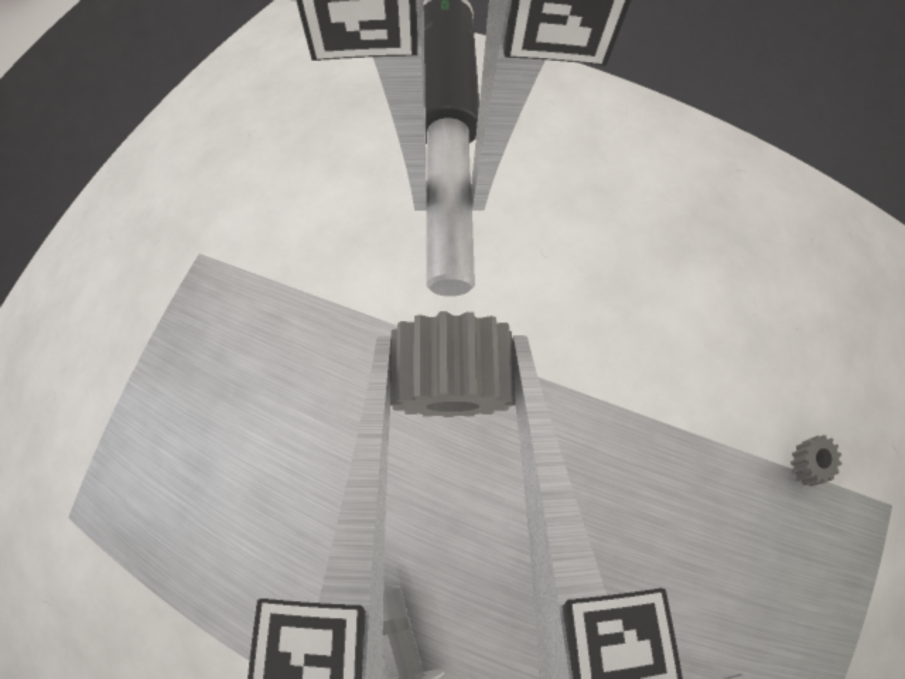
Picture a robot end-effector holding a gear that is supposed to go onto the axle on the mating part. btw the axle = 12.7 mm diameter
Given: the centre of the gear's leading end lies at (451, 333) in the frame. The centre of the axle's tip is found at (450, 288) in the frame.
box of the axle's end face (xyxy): [430, 279, 471, 296]

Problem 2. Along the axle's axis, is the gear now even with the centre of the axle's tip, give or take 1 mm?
no
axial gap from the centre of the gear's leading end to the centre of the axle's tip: 12 mm
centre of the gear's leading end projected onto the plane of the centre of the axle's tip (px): (450, 288)

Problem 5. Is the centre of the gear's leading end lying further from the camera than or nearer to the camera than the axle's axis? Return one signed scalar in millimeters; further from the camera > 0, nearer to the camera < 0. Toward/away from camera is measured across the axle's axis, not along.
0
